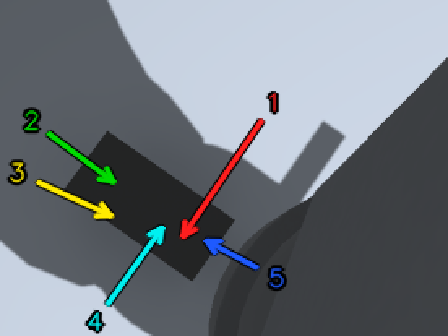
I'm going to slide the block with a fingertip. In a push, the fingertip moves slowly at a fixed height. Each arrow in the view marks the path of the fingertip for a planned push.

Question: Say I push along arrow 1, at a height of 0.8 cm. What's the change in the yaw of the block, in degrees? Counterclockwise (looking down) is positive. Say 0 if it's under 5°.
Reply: -42

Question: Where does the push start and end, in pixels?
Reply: From (261, 121) to (183, 236)
